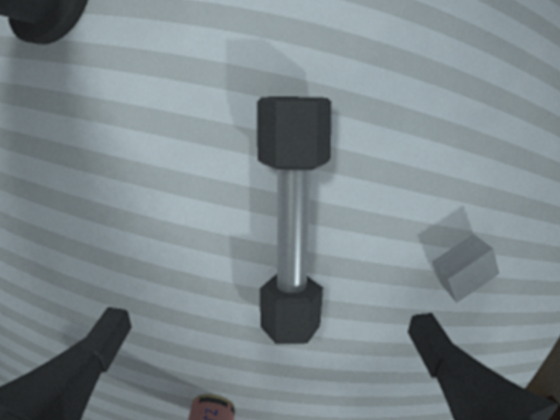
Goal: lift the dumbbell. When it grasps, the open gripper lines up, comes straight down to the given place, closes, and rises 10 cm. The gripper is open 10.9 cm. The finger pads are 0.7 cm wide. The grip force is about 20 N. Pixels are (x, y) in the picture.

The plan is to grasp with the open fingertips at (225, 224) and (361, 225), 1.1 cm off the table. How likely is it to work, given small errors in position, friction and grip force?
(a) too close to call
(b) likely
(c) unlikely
b
